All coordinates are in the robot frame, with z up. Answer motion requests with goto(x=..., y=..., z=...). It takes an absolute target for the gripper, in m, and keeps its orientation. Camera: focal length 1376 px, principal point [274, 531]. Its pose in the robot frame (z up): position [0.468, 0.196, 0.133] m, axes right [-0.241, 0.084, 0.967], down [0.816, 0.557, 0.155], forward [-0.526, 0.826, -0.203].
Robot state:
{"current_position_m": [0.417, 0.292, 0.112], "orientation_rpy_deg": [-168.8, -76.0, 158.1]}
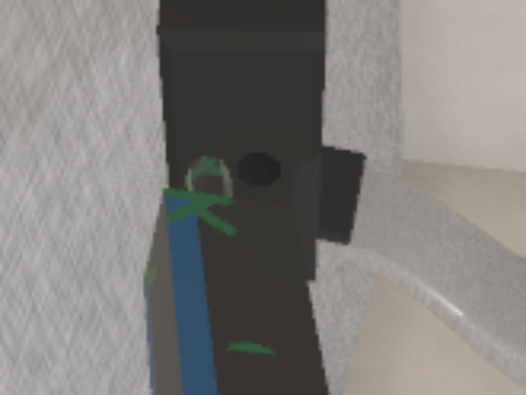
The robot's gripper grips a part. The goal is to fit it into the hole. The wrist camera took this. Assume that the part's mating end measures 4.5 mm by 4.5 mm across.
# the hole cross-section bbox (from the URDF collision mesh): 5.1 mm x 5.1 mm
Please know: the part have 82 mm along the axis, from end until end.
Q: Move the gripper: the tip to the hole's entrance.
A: goto(x=0.408, y=0.299, z=0.115)
